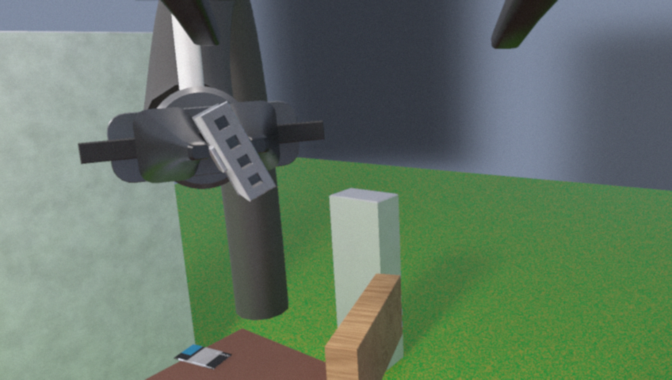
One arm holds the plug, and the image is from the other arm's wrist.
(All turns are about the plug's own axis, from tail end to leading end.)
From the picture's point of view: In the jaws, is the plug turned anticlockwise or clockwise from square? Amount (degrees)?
anticlockwise, 23.6 deg
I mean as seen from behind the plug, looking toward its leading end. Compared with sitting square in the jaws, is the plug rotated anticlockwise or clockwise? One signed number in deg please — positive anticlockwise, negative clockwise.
-23.6
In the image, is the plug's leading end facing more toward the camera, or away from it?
toward
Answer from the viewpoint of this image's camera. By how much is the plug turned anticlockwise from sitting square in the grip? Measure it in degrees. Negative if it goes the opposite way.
23.6
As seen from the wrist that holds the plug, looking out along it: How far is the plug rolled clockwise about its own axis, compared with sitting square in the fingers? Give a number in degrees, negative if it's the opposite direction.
23.6
